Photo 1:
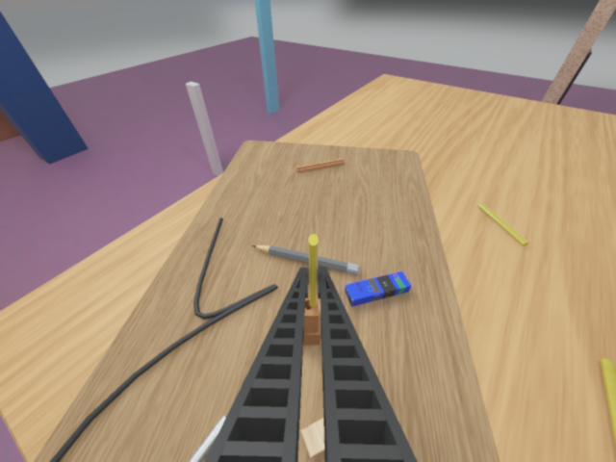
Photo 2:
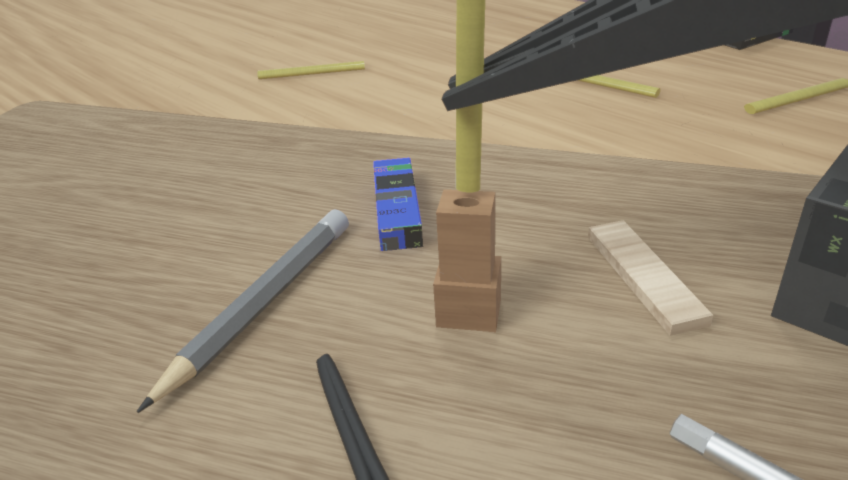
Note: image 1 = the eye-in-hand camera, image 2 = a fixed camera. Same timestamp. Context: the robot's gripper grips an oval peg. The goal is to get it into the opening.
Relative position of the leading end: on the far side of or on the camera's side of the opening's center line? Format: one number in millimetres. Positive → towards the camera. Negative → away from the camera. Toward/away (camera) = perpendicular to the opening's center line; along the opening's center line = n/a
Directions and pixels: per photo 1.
0

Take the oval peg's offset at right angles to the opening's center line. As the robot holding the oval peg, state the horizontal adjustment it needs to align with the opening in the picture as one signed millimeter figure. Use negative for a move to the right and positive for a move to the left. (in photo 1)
+3 mm

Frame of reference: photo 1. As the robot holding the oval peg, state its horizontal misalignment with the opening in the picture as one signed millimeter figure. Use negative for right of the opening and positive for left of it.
-3 mm

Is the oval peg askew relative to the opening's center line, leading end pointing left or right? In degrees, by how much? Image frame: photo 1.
0.1° left

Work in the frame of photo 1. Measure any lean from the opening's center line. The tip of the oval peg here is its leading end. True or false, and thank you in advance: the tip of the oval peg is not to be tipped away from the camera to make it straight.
True
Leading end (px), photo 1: (312, 302)
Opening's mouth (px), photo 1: (308, 304)
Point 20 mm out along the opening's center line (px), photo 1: (308, 289)
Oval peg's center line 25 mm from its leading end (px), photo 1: (312, 284)
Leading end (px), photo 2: (467, 188)
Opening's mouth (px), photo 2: (466, 201)
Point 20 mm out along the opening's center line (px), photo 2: (464, 146)
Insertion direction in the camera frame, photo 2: [0.05, 0.82, 0.57]
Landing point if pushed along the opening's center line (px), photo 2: (468, 197)
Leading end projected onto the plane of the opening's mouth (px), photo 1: (312, 304)

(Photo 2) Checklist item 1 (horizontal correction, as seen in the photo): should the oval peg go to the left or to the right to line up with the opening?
Left

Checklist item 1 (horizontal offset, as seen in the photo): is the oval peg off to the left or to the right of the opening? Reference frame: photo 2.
Right

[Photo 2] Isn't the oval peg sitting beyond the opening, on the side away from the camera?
Yes
